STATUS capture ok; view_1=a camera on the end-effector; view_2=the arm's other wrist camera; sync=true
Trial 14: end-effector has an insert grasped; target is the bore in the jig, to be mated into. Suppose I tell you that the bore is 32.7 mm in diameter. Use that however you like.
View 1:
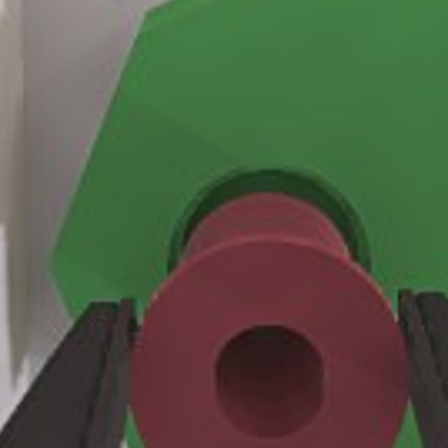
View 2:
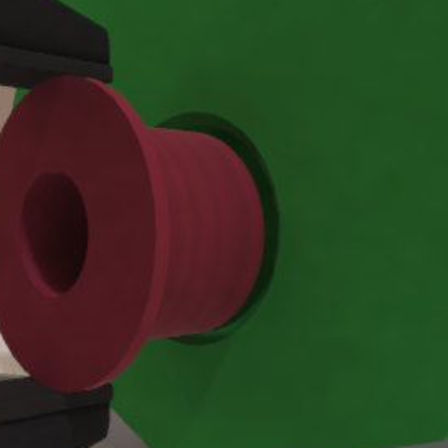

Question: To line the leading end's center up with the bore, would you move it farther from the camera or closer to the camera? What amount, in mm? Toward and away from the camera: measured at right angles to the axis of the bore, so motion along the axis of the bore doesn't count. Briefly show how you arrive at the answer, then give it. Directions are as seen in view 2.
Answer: View 2: leading end at (183, 232), bore at (184, 228)
View 1: leading end at (266, 279), bore at (269, 265)
Let g be the gap along the axis, d the offset away from view 2's camera, and s the offset downward in view 2
s ≈ 0.6 mm
In view 2 it looks 0.2 mm out along the axis: 0.72 g + 0.7 d = 0.2
In view 1 it looks 2.2 mm out along the axis: 0.51 g - 0.86 d - 0.01 s = 2.2
Solving: g = 1.8 mm, d = -1.5 mm
Final answer: Farther, 1.5 mm
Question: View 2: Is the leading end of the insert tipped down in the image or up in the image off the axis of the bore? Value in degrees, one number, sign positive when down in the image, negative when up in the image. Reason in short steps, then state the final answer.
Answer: Leading end at (183, 232)
20 mm back along its center line: (77, 233)
If it were straight, that would be at (77, 233)
The difference has a component of 0.0 px up in the image
At about 7.28 px/mm, that's 0.0 / 7.28 = 0.0 mm
Its rear end leans asin(0.0 / 20) = 0° that way
Final answer: 0
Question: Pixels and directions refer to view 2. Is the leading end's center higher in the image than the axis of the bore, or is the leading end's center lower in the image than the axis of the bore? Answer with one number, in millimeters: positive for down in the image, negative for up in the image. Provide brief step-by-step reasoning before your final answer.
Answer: Leading end at (183, 232), bore at (184, 228)
Gap along the axis ≈ 1.7 mm
Pushed straight in, it lands at (191, 232)
Its miss has a component of 4.0 px down in the image
Scale that way ≈ 6.38 px/mm
Offset = 4.0 / 6.38 = 0.6 mm
Final answer: 0.6
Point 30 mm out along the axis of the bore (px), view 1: (274, 390)
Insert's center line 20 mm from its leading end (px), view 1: (268, 360)
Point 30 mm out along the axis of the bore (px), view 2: (20, 228)
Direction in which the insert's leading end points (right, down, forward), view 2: [0.83, 0.00, 0.56]
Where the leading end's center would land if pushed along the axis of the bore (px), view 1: (265, 273)
